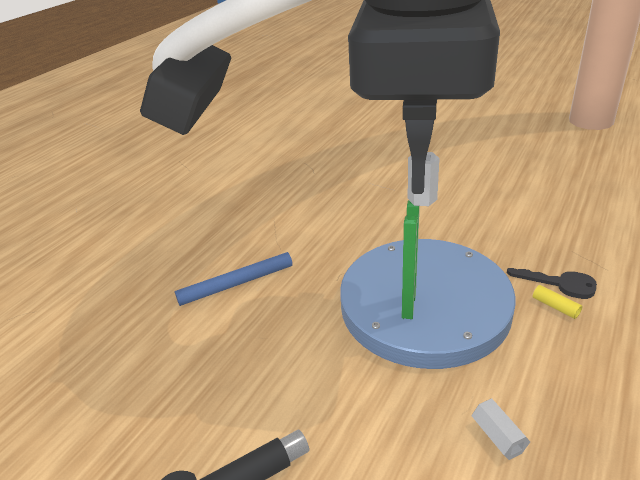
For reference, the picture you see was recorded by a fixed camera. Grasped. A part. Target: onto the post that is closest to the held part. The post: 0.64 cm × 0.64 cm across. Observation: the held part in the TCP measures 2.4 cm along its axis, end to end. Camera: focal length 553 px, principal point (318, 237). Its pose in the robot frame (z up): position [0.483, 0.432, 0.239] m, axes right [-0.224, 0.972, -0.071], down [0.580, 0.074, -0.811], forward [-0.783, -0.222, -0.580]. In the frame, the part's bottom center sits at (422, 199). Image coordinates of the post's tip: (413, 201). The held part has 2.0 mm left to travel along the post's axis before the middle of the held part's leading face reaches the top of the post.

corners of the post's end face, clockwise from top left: (408, 198), (418, 199), (418, 204), (407, 203)
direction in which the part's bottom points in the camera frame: [0.08, 0.81, 0.57]
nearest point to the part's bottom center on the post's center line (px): (413, 198)
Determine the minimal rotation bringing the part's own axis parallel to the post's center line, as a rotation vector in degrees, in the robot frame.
[-1, 0, 0]
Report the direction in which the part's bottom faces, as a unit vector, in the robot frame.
[0.01, 0.01, -1.00]
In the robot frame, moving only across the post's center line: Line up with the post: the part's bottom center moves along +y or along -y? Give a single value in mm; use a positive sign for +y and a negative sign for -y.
-4.6
